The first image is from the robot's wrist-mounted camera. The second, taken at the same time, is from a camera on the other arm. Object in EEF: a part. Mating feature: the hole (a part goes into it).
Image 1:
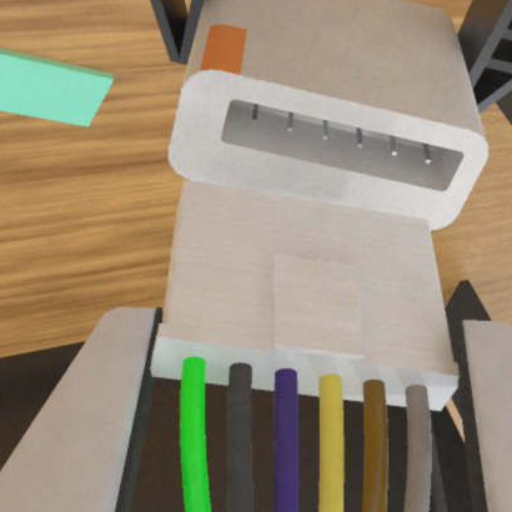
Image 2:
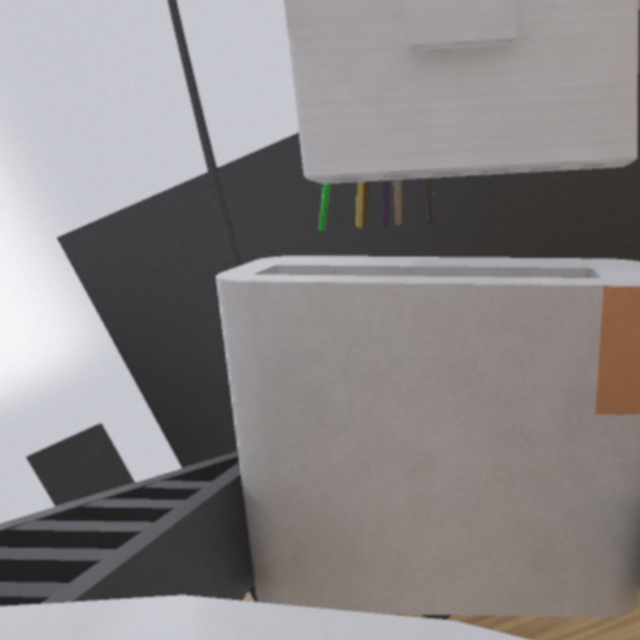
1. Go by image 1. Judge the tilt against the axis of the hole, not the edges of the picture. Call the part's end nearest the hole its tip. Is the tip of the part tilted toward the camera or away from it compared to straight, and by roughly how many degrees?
Toward the camera, 5.4°
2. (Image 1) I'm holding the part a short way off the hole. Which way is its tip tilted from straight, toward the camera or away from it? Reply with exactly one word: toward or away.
toward
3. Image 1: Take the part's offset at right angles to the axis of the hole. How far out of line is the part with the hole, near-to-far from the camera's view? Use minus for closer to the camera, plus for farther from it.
+5.4 mm
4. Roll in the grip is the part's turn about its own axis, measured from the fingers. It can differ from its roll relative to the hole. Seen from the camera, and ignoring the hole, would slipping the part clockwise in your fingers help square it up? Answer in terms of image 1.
No
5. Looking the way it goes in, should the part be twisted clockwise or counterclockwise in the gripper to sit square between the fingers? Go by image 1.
It should be twisted counterclockwise in the gripper.
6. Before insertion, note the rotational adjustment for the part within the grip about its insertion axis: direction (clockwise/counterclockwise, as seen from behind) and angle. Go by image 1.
Counterclockwise, 13.7°
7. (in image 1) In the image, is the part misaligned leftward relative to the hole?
Yes
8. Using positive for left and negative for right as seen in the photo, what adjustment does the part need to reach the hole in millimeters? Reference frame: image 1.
-6.3 mm
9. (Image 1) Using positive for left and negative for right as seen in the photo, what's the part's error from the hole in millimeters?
+6.3 mm
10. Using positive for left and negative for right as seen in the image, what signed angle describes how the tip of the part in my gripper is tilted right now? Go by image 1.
2.1°
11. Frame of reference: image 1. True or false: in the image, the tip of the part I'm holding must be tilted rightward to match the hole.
True
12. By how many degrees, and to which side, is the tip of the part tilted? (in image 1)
2.1° to the left
